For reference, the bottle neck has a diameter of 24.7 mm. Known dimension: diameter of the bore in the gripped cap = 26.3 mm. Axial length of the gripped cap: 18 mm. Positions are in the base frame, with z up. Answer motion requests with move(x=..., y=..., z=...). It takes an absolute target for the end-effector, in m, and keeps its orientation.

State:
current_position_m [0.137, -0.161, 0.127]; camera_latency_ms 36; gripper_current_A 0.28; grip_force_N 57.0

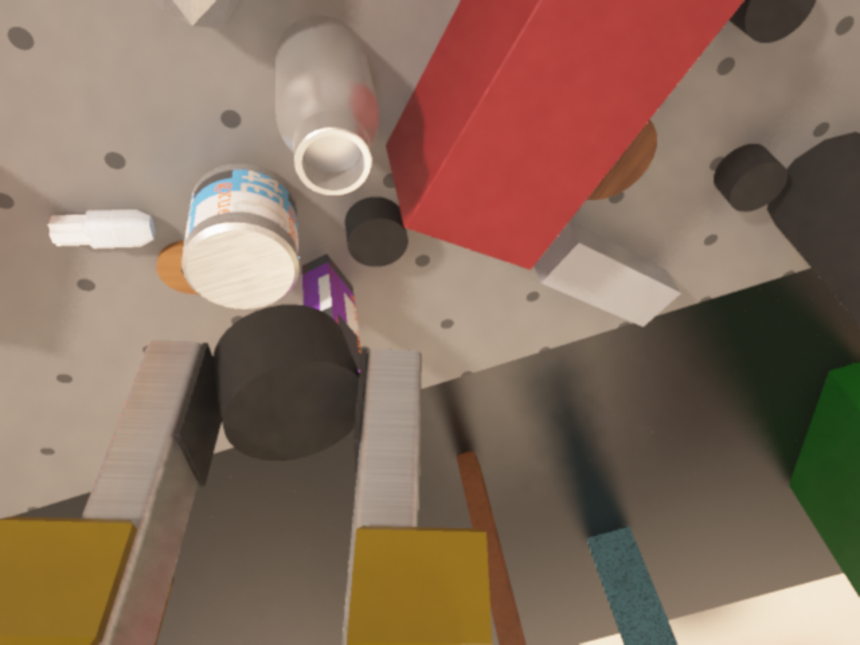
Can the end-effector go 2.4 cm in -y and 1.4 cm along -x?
move(x=0.123, y=-0.185, z=0.127)
